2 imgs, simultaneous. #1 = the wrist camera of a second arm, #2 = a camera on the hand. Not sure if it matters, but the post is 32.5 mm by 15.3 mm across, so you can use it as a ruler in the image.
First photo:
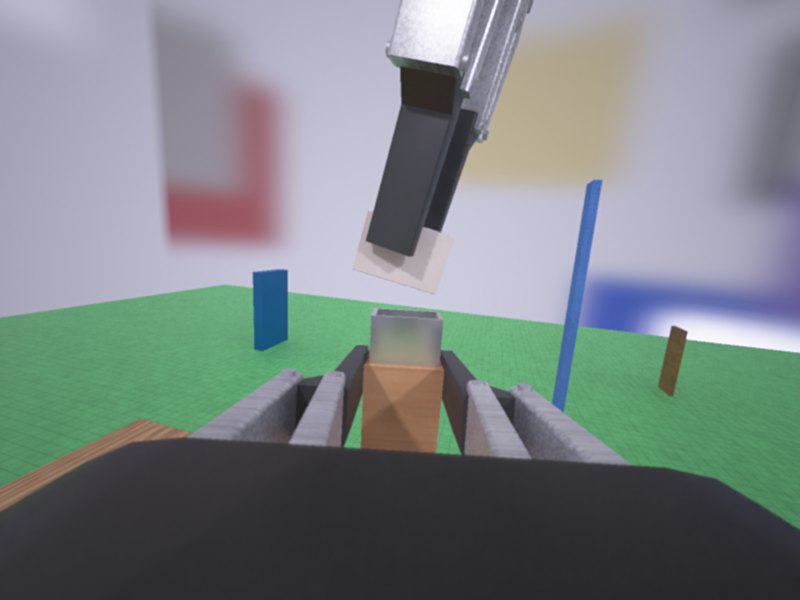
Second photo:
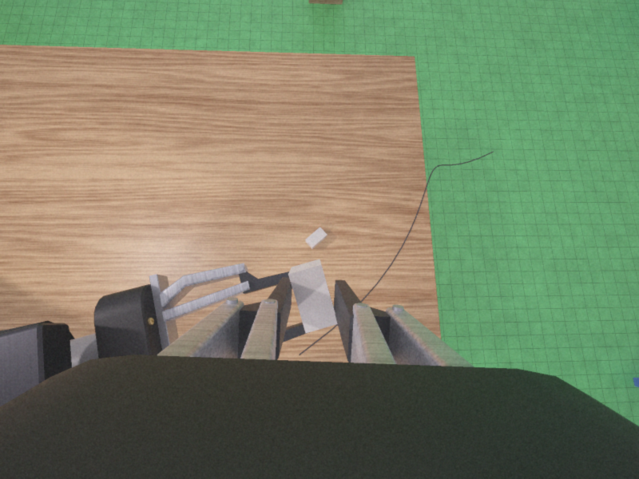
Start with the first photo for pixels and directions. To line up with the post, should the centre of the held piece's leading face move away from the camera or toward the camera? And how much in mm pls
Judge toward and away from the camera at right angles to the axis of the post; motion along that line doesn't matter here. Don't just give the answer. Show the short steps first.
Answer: Leading end at (394, 277), post at (407, 313)
Gap along the axis ≈ 16.6 mm
Pushed straight on, it lands at (392, 312)
Its miss has a component of 0.0 px away from the camera
Scale that way ≈ 0.49 px/mm
Offset = 0.0 / 0.49 = 0.0 mm
So: 0.0 mm
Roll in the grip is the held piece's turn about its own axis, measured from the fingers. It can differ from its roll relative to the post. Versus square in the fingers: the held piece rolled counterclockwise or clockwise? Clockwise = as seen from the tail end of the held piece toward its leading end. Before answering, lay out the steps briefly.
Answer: Across its leading end, its midline runs from (355, 265) to (433, 289)
Square in the fingers, that would run from (359, 264) to (432, 292)
So it's rolled about 19° counterclockwise
So: Counterclockwise
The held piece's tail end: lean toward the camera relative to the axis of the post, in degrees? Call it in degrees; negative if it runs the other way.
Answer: 4
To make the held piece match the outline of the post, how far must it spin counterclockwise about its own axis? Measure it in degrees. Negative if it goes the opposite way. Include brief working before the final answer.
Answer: Across its leading end, its midline runs from (355, 265) to (433, 289)
Matched to the post, that would run from (355, 265) to (433, 289)
So it's rolled about 0°
So: 0
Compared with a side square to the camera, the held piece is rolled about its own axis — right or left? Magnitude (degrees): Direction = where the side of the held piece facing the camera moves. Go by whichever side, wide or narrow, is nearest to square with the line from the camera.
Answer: Right, 1°
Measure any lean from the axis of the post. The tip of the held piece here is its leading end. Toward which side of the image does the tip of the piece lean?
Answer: Left
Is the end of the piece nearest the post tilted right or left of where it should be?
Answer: left
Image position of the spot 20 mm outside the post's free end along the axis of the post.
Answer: (410, 271)
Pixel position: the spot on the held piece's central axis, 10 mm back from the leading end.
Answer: (401, 257)
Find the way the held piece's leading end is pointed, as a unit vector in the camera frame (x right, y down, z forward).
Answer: [-0.29, 0.92, 0.26]
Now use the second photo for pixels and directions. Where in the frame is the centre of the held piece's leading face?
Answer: (313, 288)
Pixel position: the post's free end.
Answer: (315, 297)
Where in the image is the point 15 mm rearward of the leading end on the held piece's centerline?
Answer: (313, 294)
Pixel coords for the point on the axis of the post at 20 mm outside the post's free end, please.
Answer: (315, 298)
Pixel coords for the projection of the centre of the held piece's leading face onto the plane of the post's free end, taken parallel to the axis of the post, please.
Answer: (312, 288)
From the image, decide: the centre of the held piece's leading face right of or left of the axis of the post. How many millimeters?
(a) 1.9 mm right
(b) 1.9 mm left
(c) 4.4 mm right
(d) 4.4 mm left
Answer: b
